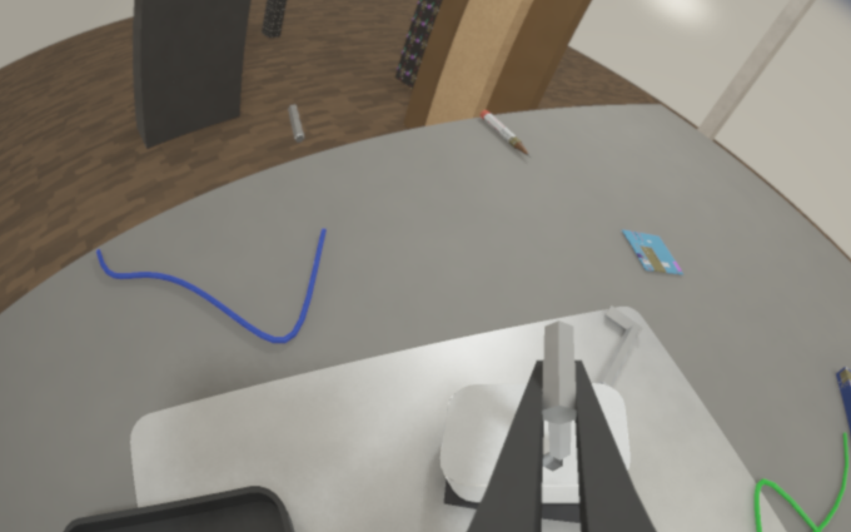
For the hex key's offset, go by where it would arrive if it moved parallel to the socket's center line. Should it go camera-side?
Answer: Yes.

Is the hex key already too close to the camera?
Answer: No

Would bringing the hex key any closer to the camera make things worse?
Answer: No

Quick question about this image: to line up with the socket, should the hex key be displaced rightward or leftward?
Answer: It should be displaced leftward.

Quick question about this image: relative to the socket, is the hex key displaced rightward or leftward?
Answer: It's displaced rightward.

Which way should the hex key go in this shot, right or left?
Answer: It should go left.
